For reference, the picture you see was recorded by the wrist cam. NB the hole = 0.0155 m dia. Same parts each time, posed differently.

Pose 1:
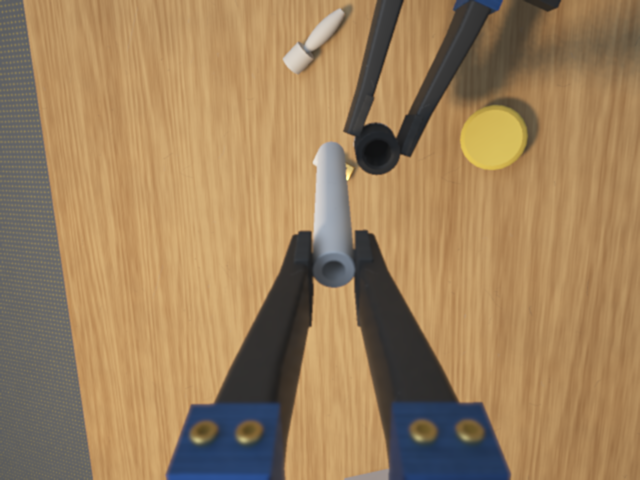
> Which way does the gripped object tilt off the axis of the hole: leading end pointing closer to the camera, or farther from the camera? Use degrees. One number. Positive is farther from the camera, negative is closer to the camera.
-3
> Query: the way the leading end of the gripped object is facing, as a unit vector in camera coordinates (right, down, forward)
[0.01, -0.49, 0.87]

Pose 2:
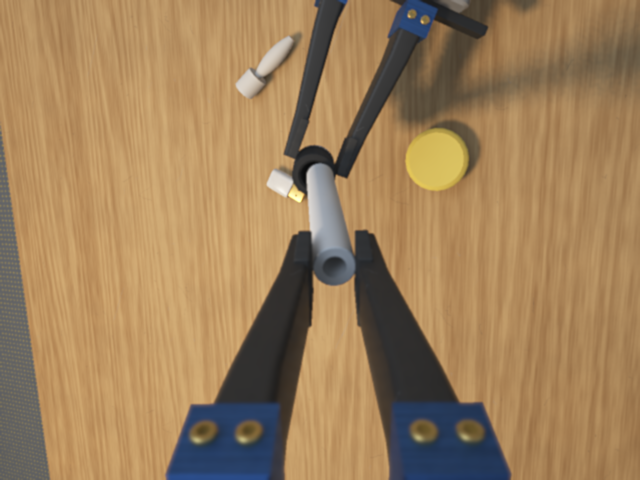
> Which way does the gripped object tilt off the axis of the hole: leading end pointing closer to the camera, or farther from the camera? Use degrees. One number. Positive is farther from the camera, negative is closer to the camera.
1
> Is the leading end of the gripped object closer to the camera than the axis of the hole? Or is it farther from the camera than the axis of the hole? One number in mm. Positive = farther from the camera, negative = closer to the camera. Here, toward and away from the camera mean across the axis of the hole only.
0.5
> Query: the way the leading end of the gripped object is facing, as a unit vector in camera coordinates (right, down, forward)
[-0.04, -0.38, 0.92]

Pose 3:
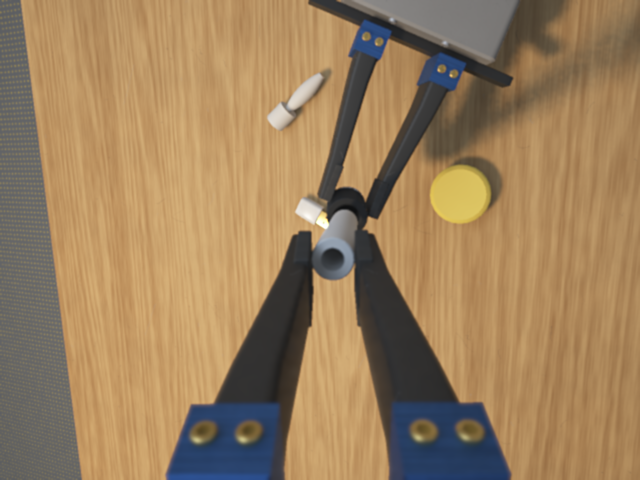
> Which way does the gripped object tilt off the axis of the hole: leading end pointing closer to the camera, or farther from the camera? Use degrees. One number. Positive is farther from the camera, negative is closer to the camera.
16
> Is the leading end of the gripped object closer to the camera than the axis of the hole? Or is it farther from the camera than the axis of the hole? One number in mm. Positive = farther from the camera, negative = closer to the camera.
-1.8
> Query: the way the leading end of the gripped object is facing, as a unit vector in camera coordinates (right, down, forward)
[0.08, -0.14, 0.99]

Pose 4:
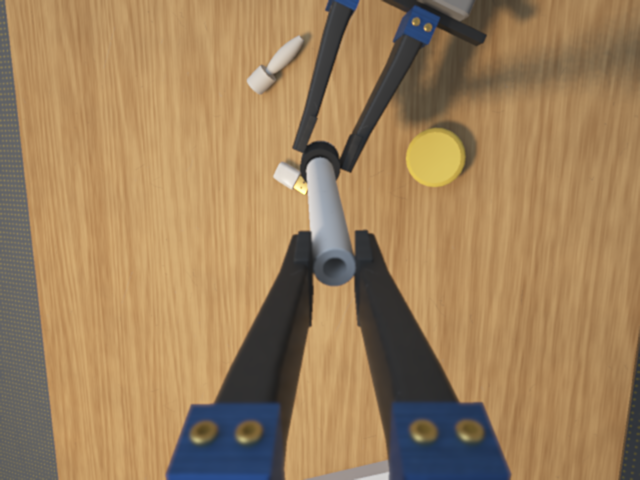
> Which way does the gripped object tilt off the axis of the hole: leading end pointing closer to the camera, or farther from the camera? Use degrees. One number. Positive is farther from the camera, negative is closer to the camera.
0
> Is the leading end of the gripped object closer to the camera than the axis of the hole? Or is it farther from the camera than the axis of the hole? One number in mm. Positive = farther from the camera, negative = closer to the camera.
-5.5
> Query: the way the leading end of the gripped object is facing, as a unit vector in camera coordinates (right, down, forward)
[-0.04, -0.41, 0.91]

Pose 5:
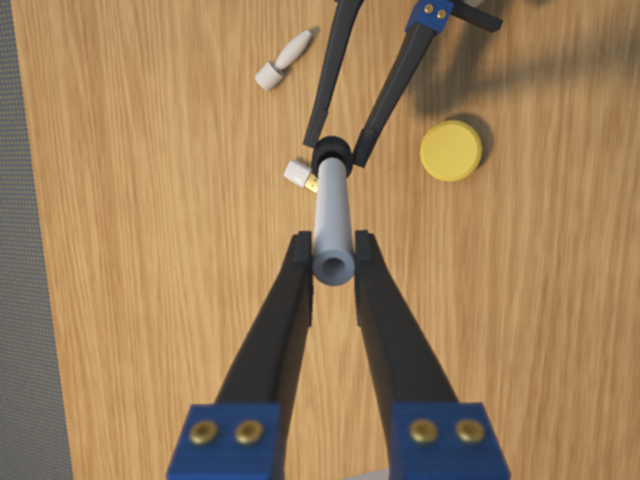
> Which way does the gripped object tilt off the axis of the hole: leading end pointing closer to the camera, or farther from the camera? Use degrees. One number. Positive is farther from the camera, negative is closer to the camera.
0
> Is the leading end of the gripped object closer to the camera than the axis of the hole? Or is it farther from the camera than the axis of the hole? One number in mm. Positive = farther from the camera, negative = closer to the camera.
0.0
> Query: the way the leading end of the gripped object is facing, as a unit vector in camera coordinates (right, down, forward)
[0.02, -0.41, 0.91]
